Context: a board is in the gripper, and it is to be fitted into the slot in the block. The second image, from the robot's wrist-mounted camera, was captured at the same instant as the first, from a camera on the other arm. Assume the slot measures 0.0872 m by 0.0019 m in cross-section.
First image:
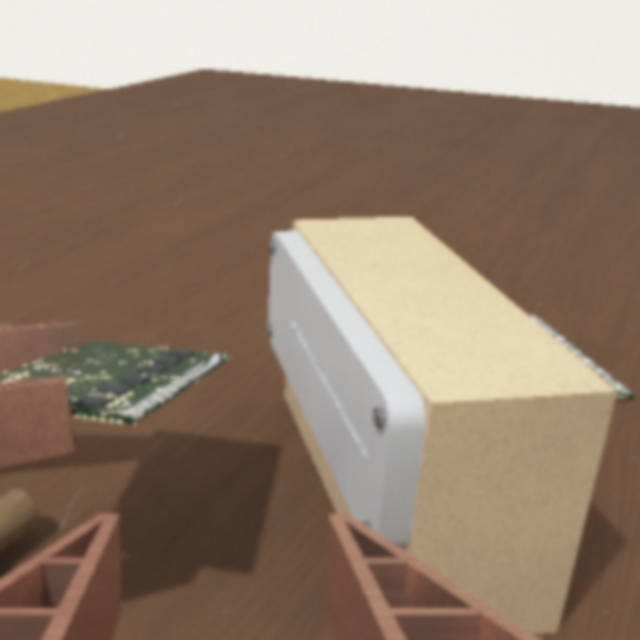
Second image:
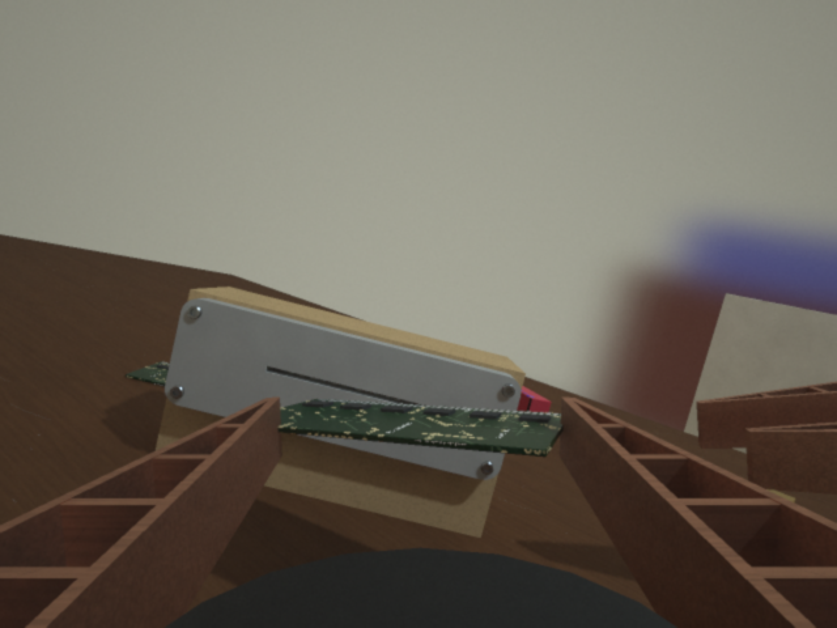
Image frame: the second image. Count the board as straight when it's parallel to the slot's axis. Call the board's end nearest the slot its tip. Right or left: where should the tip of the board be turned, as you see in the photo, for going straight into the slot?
left
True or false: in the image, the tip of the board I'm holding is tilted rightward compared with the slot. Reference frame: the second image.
True
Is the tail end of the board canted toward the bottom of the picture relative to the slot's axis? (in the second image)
no
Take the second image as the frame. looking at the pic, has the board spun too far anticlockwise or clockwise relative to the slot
anticlockwise
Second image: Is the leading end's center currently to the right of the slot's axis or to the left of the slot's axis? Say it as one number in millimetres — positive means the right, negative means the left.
22.8
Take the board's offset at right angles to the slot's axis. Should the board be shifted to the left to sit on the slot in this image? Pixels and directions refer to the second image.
Yes
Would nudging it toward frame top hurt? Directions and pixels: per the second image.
Yes
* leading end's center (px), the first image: (191,383)
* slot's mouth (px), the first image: (323,376)
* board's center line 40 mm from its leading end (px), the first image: (51,367)
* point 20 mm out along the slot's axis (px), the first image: (257,380)
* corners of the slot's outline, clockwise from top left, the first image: (292,318), (364,446), (363,452), (292,324)
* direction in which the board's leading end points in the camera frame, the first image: [0.97, 0.11, -0.22]
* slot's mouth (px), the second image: (372,395)
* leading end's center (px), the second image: (431,408)
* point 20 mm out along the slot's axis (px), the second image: (367,407)
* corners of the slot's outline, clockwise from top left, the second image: (271,367), (473,417), (472,422), (270,372)
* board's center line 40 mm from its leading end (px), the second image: (375,432)
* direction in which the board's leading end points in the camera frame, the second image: [0.37, 0.00, 0.93]
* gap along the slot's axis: 41.8 mm
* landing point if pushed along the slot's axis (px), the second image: (428,382)
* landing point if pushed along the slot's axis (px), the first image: (344,374)
